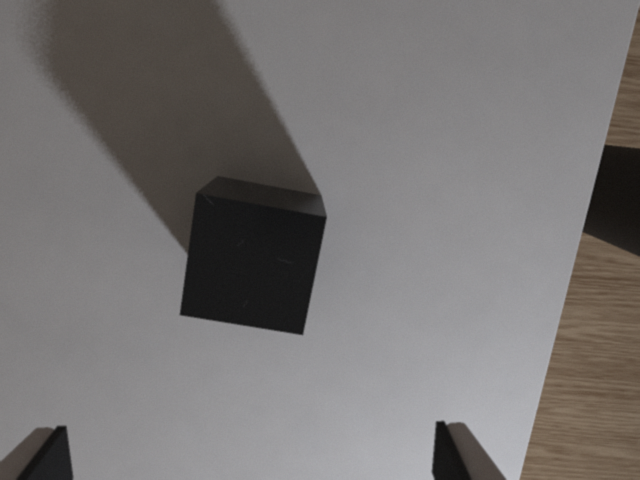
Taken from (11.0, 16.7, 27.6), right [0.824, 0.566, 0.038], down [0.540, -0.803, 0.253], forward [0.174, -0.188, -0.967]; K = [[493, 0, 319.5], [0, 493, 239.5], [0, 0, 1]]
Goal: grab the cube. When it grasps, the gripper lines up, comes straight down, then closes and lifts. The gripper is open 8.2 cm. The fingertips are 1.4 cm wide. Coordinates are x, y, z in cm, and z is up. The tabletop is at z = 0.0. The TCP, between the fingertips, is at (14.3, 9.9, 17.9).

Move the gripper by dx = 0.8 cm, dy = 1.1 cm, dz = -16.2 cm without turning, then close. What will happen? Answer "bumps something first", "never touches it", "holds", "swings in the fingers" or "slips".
bumps something first

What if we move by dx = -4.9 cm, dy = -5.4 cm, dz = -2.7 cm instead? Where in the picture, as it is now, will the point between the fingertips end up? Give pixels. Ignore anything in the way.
(15, 443)

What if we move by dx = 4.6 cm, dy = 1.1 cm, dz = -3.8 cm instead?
(406, 410)
